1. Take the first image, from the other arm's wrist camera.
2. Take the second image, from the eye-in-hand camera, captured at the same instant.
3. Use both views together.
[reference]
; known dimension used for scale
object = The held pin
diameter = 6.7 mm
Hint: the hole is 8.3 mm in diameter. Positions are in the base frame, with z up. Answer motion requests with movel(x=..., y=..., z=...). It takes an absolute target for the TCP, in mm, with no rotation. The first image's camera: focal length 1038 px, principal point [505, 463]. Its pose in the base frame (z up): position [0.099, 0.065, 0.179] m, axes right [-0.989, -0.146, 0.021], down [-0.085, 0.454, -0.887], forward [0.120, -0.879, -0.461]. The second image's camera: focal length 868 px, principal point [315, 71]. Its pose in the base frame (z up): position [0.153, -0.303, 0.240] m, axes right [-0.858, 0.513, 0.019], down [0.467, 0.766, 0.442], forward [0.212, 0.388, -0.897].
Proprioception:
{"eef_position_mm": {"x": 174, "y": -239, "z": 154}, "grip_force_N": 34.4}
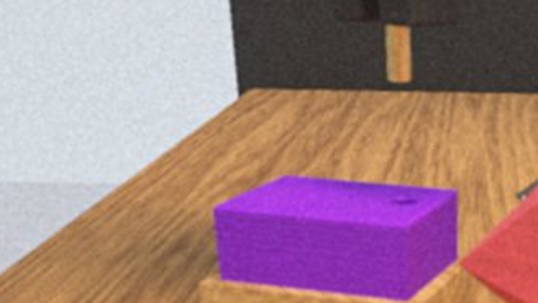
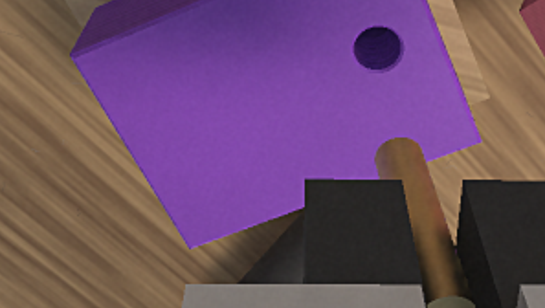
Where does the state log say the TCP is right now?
{"x": 174, "y": -239, "z": 154}
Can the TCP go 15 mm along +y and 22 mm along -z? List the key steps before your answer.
Now at {"x": 174, "y": -239, "z": 154}
Move by {"x": 0, "y": 15, "z": -22}
x: 174 + 0 = 174
y: -239 + 15 = -224
z: 154 - 22 = 132
=> movel(x=174, y=-224, z=132)
